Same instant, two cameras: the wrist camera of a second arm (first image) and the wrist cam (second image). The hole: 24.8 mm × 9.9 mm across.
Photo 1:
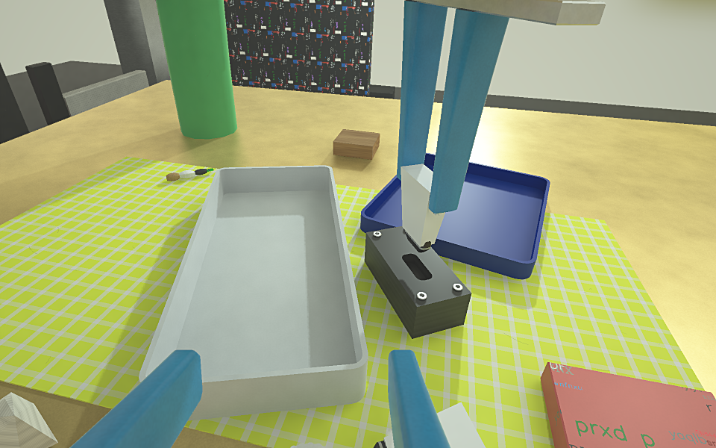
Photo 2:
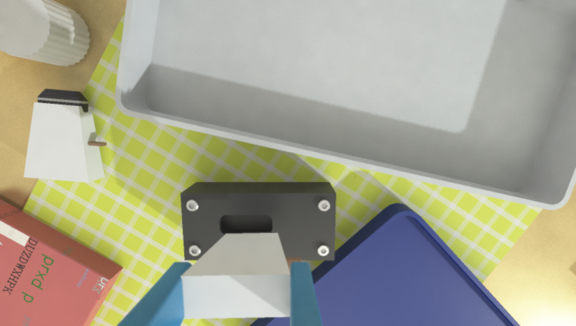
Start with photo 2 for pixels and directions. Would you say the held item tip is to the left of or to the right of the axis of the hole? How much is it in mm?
right, 5.3 mm
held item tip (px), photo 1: (416, 245)
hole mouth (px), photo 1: (416, 266)
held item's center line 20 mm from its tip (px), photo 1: (420, 215)
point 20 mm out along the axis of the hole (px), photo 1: (420, 237)
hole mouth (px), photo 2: (245, 224)
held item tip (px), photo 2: (254, 236)
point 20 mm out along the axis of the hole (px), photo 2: (238, 242)
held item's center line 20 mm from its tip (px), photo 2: (247, 258)
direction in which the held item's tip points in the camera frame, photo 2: [0.00, -0.17, 0.99]
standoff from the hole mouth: 11.4 mm
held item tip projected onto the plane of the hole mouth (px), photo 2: (257, 227)
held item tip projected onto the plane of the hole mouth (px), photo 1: (414, 260)
